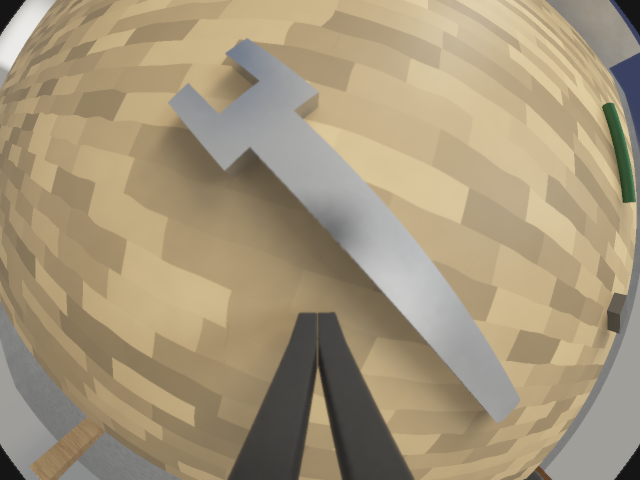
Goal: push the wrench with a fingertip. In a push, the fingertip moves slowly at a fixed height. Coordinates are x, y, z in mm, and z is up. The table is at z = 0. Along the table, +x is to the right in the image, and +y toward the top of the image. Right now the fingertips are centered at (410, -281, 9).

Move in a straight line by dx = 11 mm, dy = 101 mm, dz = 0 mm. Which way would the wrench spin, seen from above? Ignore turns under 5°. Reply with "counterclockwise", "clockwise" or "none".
clockwise

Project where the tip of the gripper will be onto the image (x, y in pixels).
(343, 87)

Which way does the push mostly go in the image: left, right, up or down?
up

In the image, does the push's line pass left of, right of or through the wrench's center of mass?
Left of it
